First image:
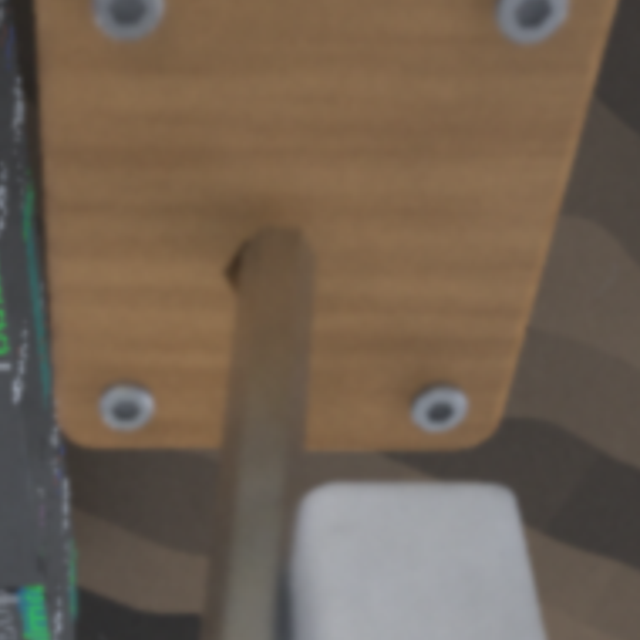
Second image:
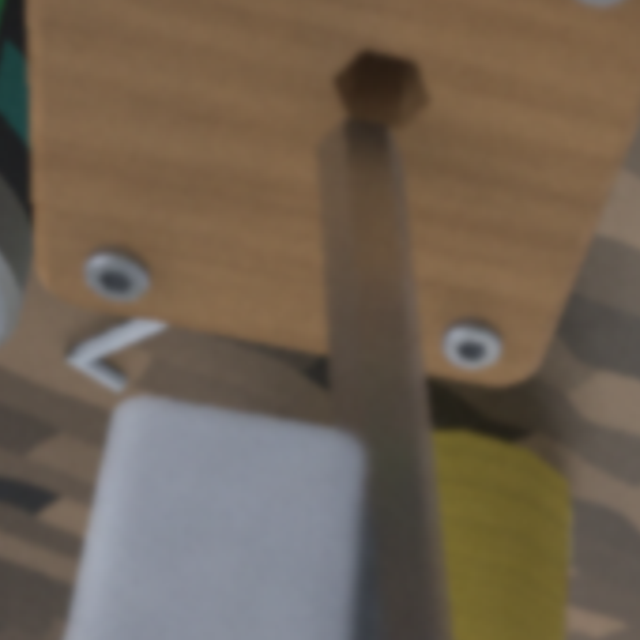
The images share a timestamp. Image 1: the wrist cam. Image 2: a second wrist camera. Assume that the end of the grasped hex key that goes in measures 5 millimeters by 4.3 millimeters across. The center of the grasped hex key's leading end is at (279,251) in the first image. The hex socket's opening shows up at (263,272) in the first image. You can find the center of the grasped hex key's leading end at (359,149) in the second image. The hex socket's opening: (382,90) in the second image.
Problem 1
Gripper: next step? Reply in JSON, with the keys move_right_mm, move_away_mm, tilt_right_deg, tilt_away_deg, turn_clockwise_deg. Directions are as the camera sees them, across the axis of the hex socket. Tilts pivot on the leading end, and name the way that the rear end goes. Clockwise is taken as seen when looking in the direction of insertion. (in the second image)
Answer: {"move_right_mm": 0.9, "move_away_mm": -2.8, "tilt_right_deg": -7, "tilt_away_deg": 5, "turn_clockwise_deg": 0}
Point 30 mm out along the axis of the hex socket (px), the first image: (297,586)
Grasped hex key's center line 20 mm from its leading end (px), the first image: (261,469)
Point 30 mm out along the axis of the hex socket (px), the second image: (338,523)
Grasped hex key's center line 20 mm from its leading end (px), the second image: (380,403)
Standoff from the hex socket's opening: 1.8 mm
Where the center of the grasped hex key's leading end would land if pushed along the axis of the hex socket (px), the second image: (361,127)
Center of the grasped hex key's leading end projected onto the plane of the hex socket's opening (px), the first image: (277,235)
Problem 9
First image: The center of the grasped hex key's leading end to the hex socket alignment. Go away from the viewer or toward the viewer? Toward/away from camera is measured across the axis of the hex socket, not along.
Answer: Away
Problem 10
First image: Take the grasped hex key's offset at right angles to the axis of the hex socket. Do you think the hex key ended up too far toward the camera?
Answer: Yes
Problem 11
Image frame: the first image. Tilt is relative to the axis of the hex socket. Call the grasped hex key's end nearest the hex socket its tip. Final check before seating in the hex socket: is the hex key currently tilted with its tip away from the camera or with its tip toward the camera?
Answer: It is tilted with its tip 4° toward the camera.
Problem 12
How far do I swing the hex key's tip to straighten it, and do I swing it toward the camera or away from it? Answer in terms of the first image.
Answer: 4°, away from the camera
